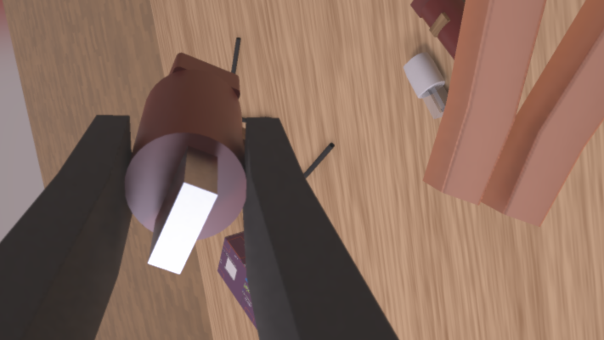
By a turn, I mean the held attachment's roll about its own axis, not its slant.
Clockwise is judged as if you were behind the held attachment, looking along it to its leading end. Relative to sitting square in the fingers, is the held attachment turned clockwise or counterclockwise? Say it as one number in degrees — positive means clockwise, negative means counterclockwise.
21.8

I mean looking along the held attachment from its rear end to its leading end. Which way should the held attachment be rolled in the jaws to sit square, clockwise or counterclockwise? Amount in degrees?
counterclockwise, 21.8°
